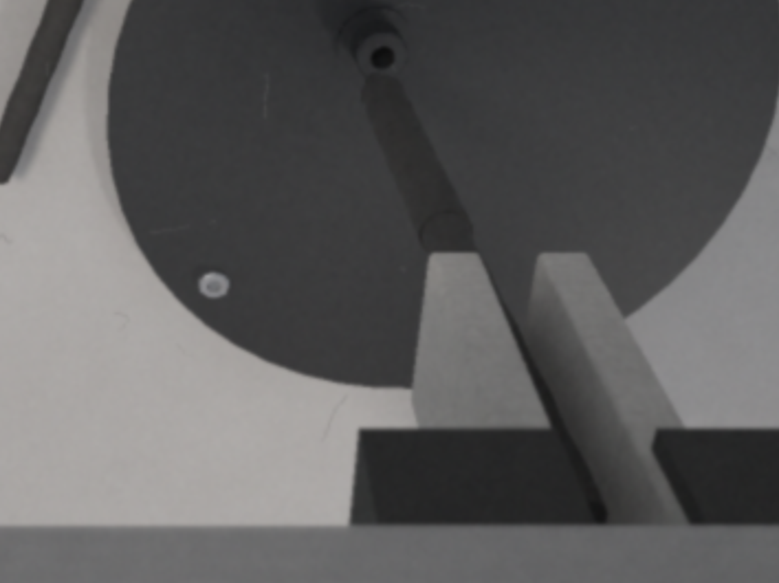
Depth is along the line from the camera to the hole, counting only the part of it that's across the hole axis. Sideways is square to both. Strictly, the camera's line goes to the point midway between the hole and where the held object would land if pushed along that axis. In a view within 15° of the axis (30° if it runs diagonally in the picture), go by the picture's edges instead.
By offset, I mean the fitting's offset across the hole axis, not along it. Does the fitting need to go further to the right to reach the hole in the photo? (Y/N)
Y
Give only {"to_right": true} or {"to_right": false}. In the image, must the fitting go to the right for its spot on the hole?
{"to_right": true}
